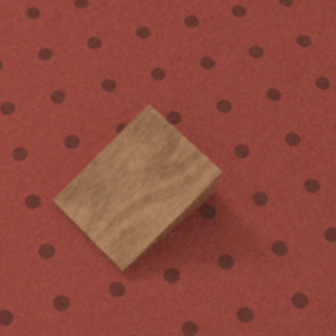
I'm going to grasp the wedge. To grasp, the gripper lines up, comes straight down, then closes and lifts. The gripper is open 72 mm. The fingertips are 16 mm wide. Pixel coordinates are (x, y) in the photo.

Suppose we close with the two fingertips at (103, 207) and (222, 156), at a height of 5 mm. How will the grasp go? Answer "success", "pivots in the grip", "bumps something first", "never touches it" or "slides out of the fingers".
bumps something first
